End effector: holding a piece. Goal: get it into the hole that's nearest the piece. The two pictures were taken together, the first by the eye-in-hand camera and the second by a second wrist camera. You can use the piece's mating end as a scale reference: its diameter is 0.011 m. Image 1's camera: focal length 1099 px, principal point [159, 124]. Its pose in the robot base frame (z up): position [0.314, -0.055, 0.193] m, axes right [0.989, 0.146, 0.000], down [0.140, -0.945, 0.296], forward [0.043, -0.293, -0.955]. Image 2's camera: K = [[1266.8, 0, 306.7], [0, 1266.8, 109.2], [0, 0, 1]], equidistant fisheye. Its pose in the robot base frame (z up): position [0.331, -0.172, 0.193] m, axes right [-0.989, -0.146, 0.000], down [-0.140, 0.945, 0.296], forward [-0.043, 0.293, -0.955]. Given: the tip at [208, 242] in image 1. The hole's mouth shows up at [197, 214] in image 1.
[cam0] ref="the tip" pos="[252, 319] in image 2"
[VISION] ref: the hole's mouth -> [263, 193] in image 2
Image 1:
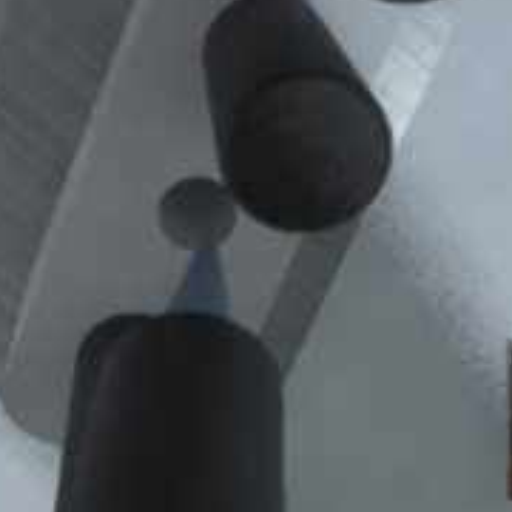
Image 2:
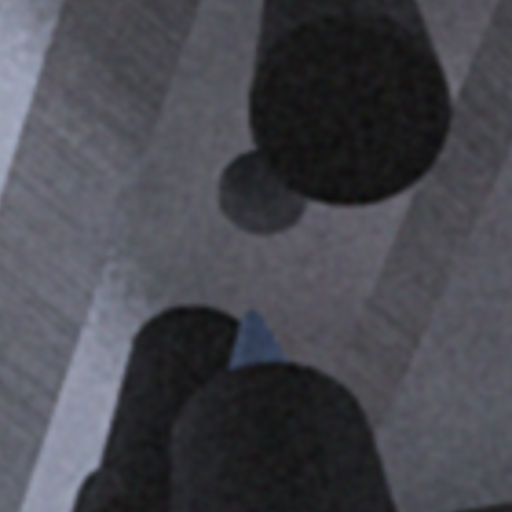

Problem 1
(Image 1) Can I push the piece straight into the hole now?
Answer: No. Tilt the piece's tail end 6 deg to the right and 4 deg toward the viewer, pivoting on its tip. Shift the piece 1 mm to the left and 6 mm away from the viewer. Then slide it straight in.
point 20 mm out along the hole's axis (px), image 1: [202, 272]
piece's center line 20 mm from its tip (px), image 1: [198, 329]
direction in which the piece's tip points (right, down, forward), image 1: [0.10, -0.36, 0.93]
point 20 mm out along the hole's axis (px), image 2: [257, 257]
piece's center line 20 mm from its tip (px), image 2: [264, 397]
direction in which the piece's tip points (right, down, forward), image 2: [-0.10, -0.23, 0.97]
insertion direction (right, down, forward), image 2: [0.00, -0.30, 0.96]
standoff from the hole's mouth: 24 mm
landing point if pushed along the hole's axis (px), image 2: [259, 235]
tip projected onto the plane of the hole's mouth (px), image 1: [201, 177]
